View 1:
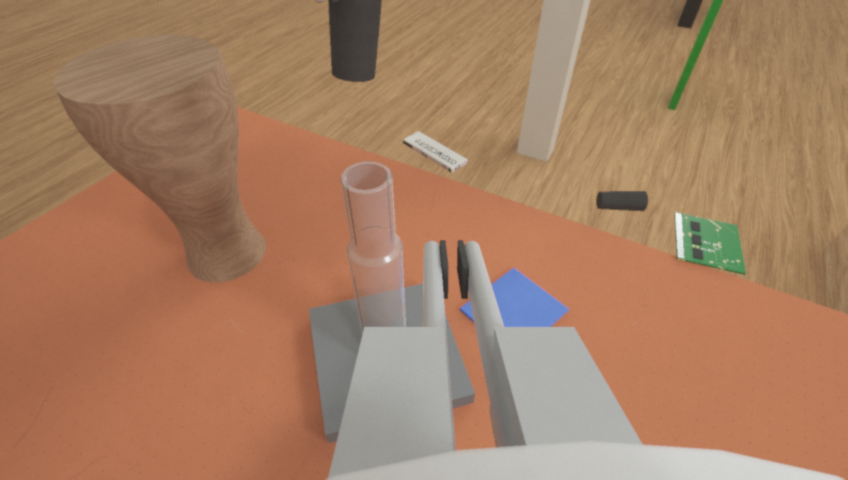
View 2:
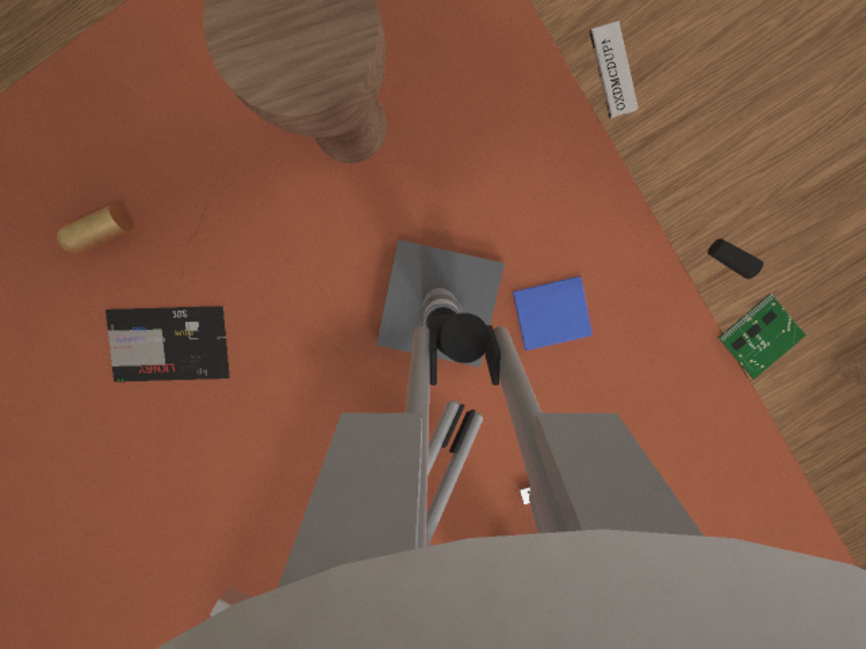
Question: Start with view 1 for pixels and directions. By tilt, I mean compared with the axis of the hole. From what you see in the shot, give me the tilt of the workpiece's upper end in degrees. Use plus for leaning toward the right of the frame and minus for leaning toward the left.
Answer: 7.9°

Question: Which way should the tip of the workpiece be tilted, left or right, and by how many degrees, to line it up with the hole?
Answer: Right, 7.9 degrees

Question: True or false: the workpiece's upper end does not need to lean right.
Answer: true

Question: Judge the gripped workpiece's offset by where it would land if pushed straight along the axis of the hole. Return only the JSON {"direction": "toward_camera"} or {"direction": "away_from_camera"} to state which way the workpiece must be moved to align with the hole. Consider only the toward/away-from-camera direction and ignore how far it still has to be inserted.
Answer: {"direction": "toward_camera"}

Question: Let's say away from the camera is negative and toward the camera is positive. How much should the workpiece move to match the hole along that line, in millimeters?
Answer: +1 mm

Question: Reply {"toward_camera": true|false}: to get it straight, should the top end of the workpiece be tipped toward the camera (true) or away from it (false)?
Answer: {"toward_camera": true}

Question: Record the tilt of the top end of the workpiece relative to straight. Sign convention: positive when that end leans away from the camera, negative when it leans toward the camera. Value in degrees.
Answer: 7.4°
